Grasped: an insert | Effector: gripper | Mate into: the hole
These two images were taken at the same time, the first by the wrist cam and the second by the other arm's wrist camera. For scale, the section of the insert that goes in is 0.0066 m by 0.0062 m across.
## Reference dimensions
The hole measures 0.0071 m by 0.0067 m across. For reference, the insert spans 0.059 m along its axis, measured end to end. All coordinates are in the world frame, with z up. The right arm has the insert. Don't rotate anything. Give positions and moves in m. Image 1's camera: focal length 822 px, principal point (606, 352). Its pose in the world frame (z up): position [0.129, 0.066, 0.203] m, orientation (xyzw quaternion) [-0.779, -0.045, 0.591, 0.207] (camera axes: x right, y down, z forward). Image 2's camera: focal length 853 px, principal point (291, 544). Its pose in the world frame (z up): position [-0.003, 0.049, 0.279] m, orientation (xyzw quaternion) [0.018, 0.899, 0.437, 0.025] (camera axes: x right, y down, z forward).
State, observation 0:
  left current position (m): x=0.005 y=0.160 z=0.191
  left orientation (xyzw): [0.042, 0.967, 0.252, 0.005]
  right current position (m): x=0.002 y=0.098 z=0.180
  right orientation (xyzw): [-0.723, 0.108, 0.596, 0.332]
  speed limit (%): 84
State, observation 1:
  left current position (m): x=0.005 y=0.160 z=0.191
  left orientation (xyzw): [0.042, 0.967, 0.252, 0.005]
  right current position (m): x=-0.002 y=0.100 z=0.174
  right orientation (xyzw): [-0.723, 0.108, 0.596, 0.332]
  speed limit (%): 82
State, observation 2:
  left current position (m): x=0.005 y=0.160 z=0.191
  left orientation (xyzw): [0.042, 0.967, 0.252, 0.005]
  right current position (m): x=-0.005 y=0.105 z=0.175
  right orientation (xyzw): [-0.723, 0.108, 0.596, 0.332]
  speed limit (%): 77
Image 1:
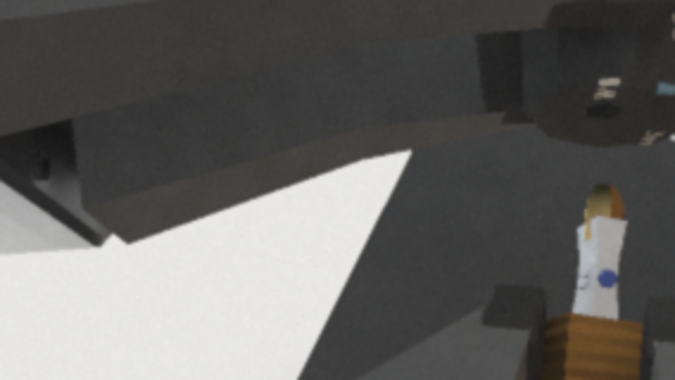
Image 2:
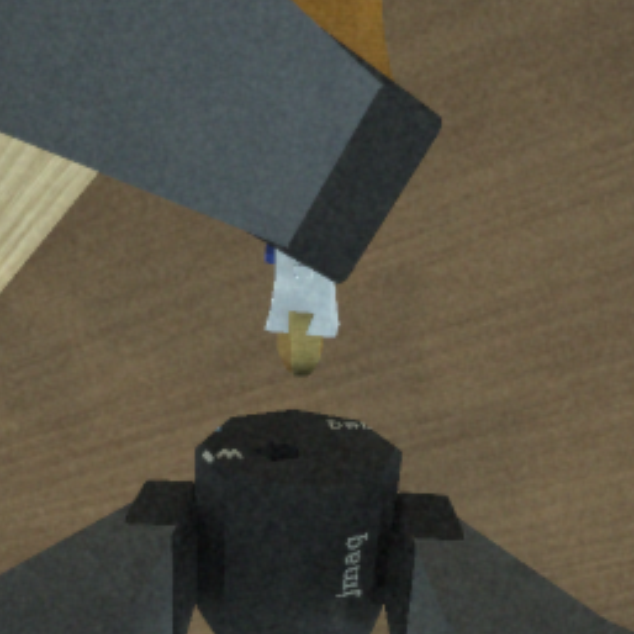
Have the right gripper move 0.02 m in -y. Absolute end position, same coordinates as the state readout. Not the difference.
x=-0.005 y=0.085 z=0.175

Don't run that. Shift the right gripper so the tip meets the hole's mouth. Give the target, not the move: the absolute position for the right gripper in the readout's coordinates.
x=-0.001 y=0.116 z=0.180

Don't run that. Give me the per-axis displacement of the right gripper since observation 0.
x=-0.007 y=0.007 z=-0.005
